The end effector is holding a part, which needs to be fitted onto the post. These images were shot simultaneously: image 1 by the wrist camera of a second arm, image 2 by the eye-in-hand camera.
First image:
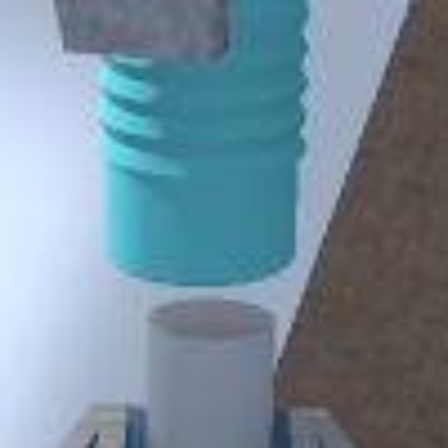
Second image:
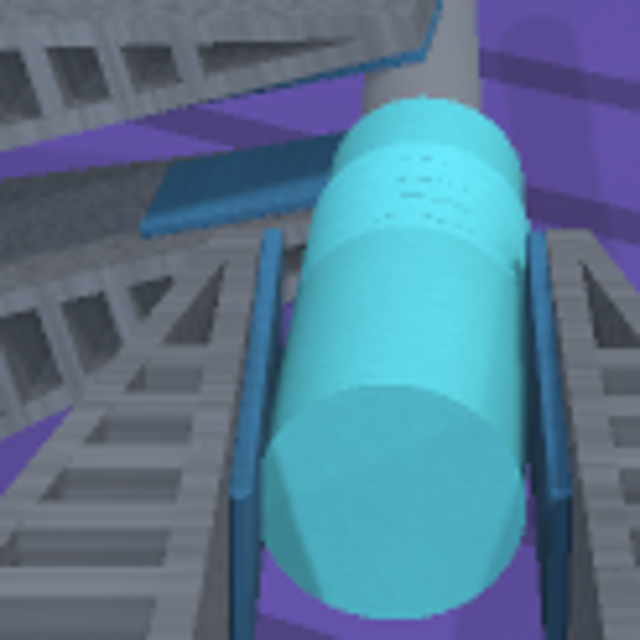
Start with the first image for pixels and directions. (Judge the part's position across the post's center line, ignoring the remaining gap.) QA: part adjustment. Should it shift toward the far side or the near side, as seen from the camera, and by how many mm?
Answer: Near side, 1 mm
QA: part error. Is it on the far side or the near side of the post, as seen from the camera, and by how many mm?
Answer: Far side, 1 mm
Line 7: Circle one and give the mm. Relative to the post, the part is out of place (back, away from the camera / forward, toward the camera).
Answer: Back, away from the camera, 1 mm
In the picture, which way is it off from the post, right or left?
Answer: left
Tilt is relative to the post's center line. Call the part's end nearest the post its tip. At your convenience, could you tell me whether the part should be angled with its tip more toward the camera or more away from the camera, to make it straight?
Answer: Toward
